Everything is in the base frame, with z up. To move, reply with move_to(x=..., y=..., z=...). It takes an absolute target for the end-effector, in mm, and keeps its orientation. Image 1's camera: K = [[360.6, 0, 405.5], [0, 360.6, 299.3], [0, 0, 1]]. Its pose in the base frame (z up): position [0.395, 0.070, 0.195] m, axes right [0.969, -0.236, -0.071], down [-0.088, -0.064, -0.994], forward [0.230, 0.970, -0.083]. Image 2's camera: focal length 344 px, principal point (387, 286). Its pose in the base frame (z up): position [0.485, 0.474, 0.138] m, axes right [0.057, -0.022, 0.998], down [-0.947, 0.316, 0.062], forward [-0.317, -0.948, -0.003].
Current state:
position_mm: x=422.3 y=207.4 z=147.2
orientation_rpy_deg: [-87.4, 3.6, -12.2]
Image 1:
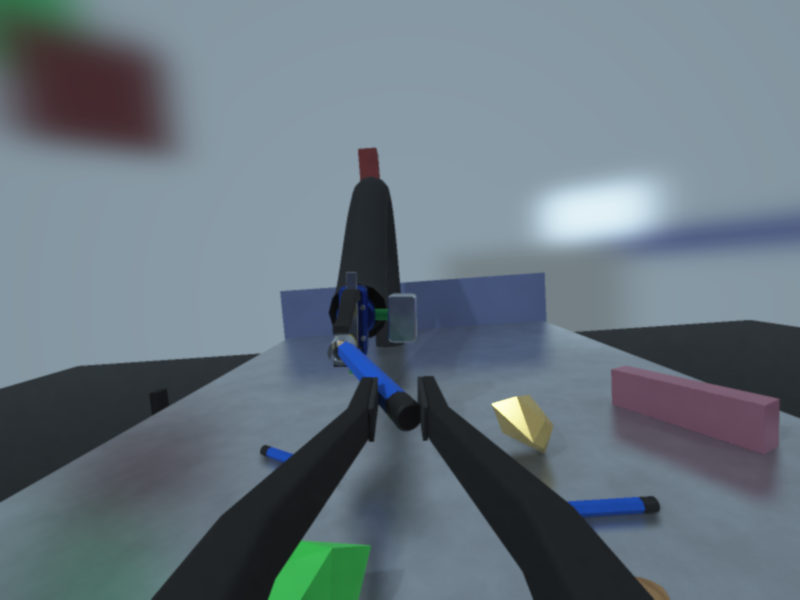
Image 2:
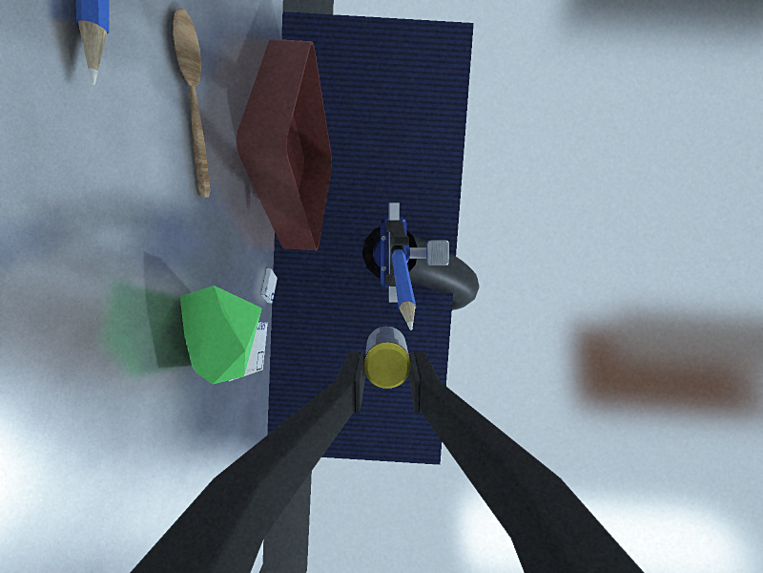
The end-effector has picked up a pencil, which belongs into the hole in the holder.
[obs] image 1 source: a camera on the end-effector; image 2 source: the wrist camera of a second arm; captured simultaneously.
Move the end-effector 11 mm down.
move_to(x=422.3, y=207.4, z=136.2)

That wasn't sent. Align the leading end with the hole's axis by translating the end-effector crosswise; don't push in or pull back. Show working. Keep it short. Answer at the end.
Now at x=422.3 y=207.4 z=147.2
Move by x=-1.9 y=0.8 z=-13.7
x: 422.3 - 1.9 = 420.4
y: 207.4 + 0.8 = 208.2
z: 147.2 - 13.7 = 133.5
Answer: move_to(x=420.4, y=208.2, z=133.5)
